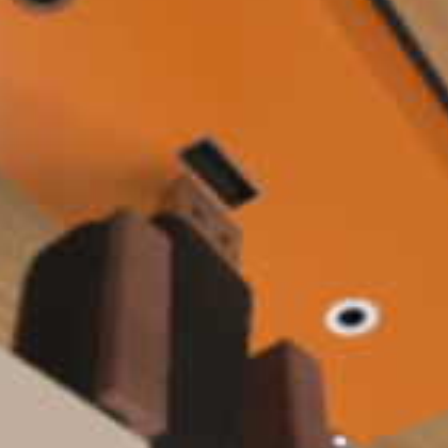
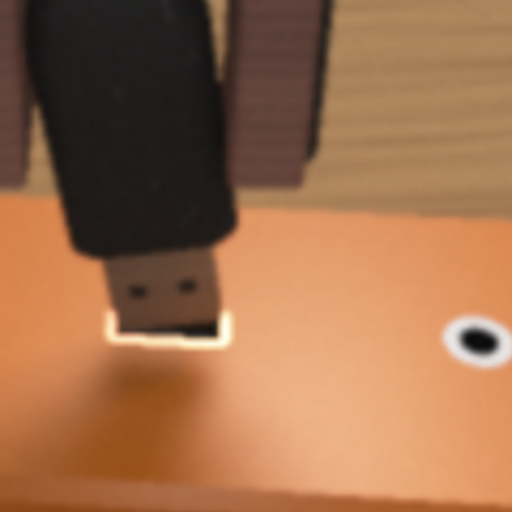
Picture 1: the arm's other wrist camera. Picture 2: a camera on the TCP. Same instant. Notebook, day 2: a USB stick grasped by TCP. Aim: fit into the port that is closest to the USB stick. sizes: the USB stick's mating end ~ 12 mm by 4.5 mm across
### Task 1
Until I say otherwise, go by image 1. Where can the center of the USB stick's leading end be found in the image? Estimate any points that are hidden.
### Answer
[202, 209]

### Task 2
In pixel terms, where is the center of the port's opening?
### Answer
[219, 174]

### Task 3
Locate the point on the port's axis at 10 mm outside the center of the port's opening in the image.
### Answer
[221, 225]

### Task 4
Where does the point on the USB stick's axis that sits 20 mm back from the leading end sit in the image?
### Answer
[186, 307]

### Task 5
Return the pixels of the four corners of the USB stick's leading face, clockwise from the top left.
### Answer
[159, 187], [185, 170], [243, 231], [217, 246]

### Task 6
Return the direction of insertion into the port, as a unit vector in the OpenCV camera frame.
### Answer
[0.00, -0.70, 0.71]

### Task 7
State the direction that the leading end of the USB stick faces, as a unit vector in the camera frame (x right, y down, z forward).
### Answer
[0.10, -0.61, 0.79]

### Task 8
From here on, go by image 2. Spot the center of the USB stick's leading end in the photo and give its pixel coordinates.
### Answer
[169, 313]

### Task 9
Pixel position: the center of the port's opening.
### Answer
[168, 324]

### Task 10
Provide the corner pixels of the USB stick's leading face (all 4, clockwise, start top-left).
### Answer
[116, 305], [221, 293], [224, 321], [116, 333]

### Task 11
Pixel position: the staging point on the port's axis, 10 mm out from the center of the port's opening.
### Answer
[169, 259]

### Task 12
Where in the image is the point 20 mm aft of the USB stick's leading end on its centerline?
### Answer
[143, 171]

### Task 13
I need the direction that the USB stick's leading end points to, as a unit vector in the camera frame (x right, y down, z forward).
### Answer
[0.15, 0.79, 0.59]

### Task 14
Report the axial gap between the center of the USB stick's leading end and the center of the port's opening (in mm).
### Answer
4.8

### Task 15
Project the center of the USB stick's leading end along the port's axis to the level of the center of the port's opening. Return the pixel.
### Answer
[168, 343]

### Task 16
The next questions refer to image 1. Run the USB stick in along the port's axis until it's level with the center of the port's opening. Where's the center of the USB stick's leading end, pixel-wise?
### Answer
[201, 186]

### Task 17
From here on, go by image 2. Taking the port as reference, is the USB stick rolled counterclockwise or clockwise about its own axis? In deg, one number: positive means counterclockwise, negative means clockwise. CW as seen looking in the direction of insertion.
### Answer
+4

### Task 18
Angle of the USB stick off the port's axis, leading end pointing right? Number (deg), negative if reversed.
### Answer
+9

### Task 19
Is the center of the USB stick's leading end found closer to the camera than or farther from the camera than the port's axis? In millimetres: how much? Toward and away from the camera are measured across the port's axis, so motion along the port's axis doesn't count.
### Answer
3.1 mm closer

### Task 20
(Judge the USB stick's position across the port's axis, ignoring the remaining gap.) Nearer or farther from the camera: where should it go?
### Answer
farther

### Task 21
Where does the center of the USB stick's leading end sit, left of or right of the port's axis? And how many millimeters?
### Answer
0.1 mm right

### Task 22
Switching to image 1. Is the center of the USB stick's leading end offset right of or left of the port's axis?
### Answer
Left
